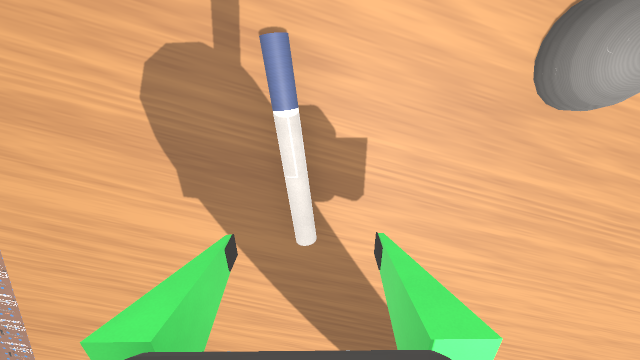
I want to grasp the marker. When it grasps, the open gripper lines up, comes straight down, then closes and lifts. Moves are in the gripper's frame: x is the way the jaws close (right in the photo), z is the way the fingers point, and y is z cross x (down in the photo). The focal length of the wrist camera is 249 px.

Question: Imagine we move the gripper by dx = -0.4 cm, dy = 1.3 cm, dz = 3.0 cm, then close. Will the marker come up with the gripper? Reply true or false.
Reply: false

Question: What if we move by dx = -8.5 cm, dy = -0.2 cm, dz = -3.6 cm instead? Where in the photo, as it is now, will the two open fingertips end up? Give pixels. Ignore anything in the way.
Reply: (33, 292) and (210, 290)

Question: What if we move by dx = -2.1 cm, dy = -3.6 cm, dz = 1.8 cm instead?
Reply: (201, 179) and (338, 177)

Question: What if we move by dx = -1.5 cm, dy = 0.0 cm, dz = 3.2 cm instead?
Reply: (229, 215) and (345, 214)
